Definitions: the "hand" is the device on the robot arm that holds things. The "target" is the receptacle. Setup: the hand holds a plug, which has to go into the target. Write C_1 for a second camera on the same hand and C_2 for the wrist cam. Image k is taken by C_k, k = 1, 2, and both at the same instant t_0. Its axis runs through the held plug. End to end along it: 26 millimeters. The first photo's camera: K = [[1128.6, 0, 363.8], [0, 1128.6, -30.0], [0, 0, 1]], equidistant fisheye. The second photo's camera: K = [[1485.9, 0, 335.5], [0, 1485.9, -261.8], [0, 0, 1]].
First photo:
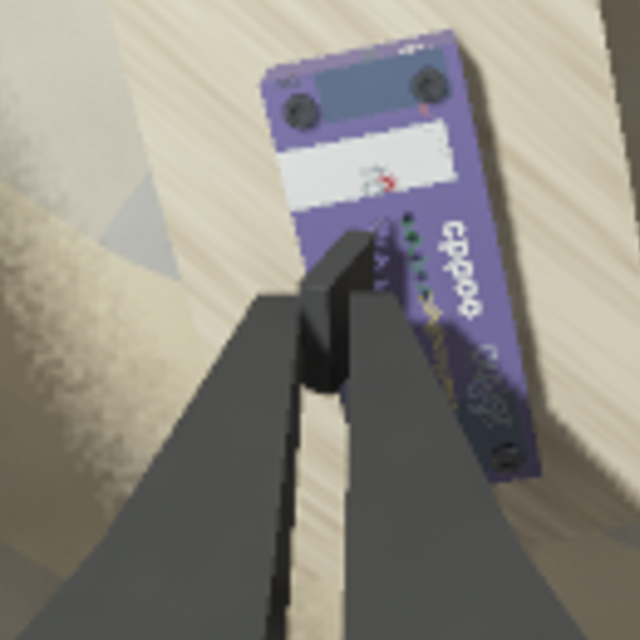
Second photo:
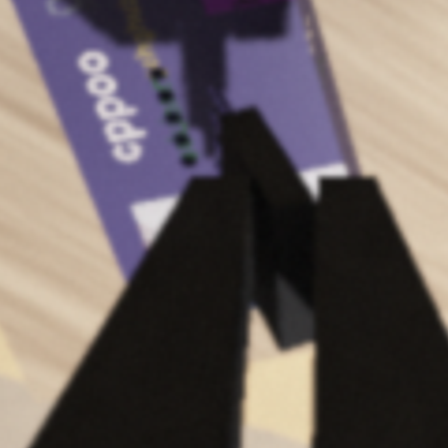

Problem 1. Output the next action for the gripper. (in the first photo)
Swing the plug's back end 21° right and 8° closer to the camera, pivoting on its tip. Turn it 13° counterclockwise, as seen from its back end. Shift the plug 5.3 mm right and 1.1 mm farther from the camera. Then slide it straight in.
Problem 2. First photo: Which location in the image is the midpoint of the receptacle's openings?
(417, 259)
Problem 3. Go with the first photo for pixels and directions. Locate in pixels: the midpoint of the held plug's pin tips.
(384, 258)
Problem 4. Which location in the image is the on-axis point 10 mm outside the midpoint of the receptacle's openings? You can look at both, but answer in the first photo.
(417, 283)
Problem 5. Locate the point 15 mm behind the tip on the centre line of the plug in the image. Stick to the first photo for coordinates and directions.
(346, 304)
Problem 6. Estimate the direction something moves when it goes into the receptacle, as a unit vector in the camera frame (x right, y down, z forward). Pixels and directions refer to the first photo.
[0.04, -0.13, 0.99]
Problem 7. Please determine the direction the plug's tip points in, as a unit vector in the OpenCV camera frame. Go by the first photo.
[0.39, -0.25, 0.89]
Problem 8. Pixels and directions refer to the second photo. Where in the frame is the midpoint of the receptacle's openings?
(172, 118)
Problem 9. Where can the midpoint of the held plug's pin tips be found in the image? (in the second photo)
(216, 138)
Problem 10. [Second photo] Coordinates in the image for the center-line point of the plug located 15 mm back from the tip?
(260, 213)
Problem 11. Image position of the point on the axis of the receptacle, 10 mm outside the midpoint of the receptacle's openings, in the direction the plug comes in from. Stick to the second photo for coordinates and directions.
(167, 179)
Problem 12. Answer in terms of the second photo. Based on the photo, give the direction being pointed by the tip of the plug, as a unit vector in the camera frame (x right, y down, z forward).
[-0.39, -0.31, 0.87]
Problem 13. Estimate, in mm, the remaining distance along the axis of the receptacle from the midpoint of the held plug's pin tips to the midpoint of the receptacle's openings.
2.5 mm
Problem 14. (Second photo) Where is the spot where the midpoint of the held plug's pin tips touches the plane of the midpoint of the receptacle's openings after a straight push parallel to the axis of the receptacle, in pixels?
(217, 124)
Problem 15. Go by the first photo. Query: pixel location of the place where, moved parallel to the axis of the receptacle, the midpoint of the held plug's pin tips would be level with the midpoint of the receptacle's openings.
(384, 252)
